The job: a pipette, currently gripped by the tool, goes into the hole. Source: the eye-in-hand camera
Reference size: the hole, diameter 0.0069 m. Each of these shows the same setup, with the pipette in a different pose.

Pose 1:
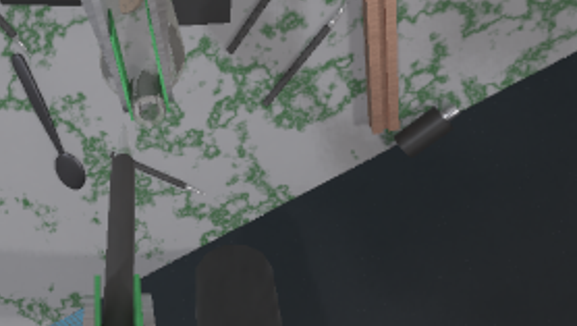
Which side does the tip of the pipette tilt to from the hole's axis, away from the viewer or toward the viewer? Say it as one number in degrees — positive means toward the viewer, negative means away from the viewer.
2
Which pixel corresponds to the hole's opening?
[149, 111]
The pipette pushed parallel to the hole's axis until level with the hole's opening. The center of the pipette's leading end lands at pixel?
[121, 95]

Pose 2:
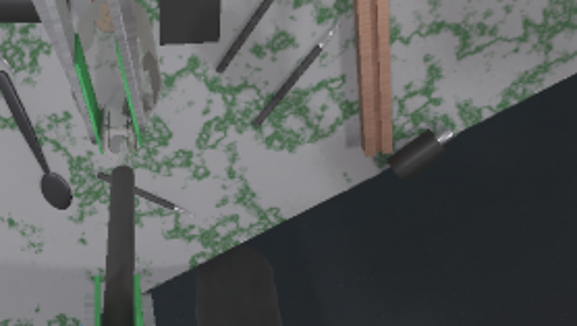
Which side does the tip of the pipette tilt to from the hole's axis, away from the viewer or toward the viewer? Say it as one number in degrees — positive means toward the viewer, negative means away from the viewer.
0
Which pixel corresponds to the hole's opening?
[119, 144]
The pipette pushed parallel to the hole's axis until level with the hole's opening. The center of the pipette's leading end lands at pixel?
[123, 140]
